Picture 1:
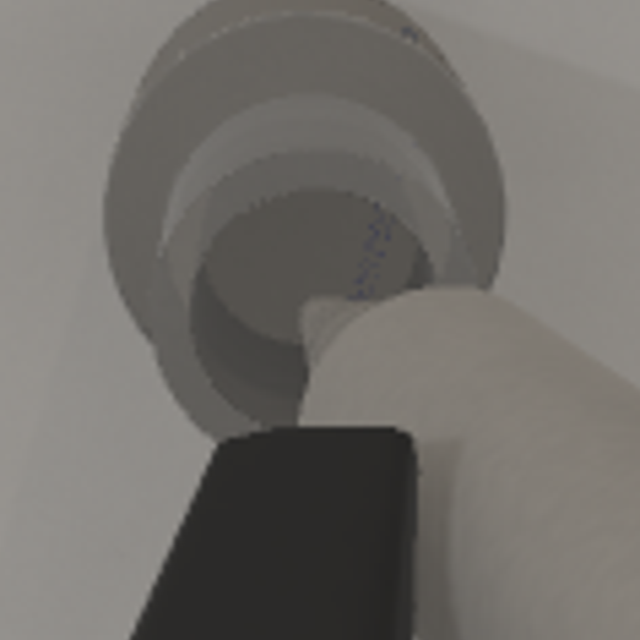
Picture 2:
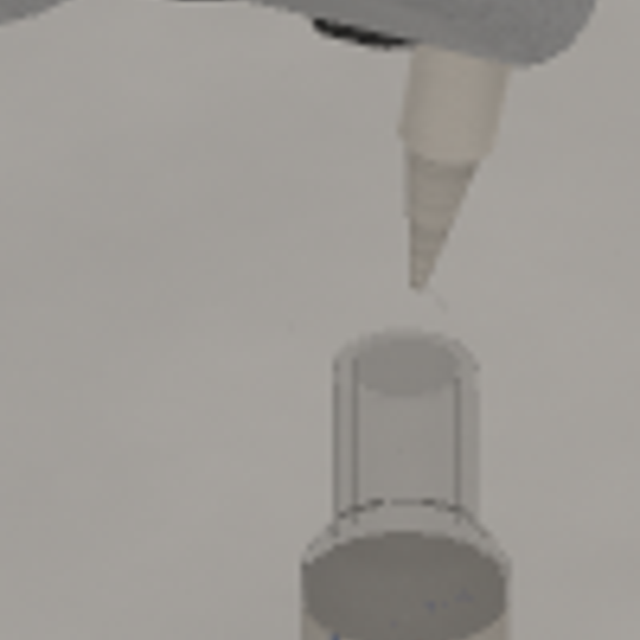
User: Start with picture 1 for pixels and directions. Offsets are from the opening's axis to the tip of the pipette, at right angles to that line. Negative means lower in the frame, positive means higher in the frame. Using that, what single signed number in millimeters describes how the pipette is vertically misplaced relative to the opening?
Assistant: +2 mm
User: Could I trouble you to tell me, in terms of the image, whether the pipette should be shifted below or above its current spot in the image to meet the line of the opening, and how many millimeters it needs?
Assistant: Below, 2 mm
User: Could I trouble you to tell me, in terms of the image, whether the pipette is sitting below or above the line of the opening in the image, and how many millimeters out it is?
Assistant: Above, 2 mm
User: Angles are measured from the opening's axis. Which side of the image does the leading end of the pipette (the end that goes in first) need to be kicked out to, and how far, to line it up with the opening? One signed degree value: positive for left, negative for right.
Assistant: -11°
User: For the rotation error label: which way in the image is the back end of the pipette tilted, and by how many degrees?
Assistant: Right, 11°
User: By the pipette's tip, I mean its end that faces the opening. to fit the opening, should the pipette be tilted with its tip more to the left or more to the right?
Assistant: right
